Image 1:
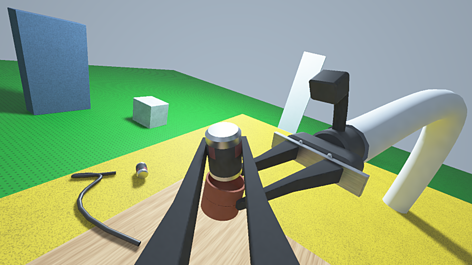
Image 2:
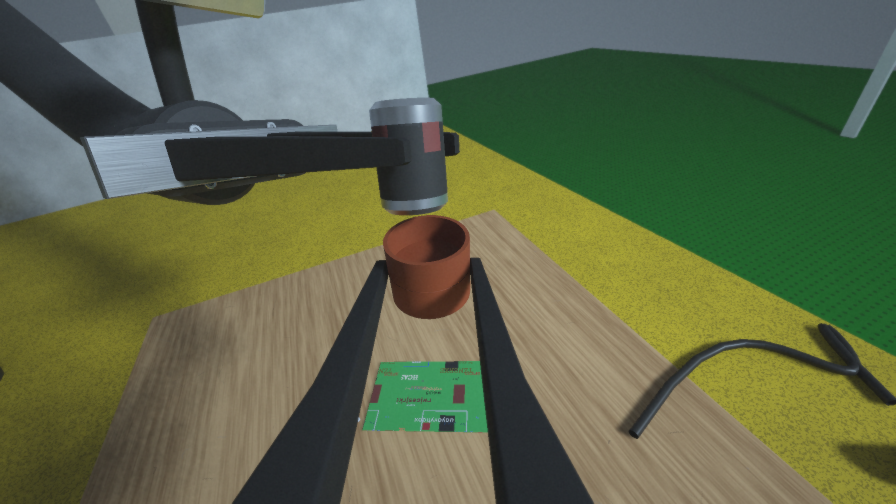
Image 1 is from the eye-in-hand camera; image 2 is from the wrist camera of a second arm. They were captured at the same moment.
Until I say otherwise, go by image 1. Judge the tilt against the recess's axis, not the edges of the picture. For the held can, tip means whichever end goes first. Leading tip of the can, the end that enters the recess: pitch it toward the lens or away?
Toward the lens
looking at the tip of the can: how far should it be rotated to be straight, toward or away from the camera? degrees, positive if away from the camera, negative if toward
-13°
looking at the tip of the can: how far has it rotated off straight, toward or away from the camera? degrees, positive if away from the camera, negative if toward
+13°
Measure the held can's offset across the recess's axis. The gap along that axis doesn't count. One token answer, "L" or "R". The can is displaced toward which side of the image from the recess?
L
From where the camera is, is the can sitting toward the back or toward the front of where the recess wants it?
front
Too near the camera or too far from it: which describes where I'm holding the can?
Too near the camera.
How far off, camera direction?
5.1 mm too close to the camera.
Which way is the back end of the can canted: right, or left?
It's canted left.
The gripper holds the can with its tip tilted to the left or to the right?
The tip is tilted to the right.
